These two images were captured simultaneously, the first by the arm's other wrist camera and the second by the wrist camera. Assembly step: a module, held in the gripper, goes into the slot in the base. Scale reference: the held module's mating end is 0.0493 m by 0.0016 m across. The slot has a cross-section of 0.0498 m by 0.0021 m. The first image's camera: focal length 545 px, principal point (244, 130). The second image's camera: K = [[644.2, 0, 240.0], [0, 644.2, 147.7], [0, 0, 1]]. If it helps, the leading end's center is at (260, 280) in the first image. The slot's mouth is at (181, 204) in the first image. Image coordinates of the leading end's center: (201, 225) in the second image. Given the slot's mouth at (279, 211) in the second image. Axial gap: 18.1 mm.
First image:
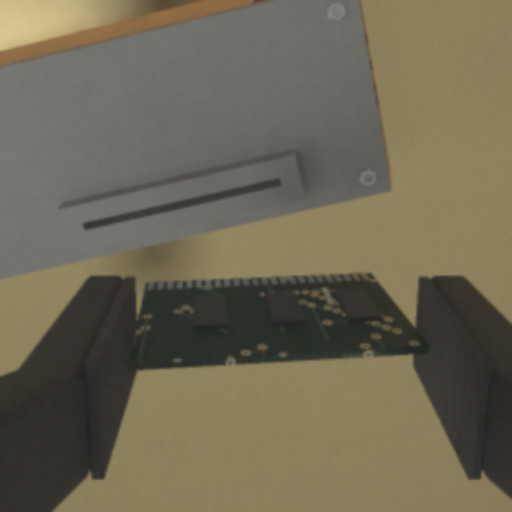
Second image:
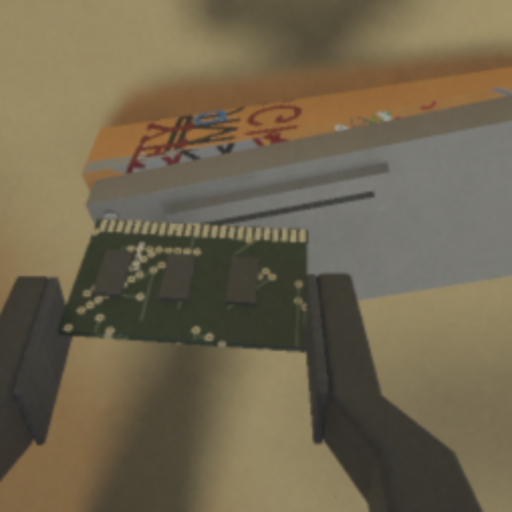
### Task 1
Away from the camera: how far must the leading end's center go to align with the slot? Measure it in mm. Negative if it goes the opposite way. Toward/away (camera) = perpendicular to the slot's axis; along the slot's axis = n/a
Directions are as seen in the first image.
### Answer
-9.0
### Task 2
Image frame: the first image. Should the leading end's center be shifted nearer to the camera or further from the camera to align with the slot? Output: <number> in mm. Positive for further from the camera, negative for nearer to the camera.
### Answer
-9.0
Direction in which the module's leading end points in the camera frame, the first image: [-0.09, -0.14, 0.99]
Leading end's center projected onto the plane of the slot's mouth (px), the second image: (207, 180)
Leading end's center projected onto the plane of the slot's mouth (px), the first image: (256, 241)
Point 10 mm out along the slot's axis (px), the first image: (177, 222)
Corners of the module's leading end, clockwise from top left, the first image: (148, 281), (368, 272), (368, 279), (148, 288)
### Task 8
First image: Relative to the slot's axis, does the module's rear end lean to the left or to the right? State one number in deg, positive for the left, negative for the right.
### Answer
-4
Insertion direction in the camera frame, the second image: [0.03, -0.54, 0.84]
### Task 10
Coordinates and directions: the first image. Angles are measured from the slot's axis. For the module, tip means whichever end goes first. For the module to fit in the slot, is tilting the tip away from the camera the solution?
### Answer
No
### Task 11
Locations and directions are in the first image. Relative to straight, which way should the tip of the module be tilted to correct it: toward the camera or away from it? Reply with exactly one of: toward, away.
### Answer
toward
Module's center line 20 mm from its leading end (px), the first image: (273, 325)
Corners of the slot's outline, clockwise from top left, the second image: (188, 225), (373, 190), (374, 197), (190, 231)
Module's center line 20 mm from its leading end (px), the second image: (187, 296)
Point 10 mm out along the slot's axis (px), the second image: (280, 236)
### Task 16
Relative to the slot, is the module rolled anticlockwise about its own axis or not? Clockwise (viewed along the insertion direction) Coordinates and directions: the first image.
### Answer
No
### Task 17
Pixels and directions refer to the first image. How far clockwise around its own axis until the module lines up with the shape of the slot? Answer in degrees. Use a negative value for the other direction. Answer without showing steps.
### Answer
-13
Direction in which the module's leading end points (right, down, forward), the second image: [0.10, -0.65, 0.75]
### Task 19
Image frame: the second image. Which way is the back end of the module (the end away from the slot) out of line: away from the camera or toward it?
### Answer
Away from the camera
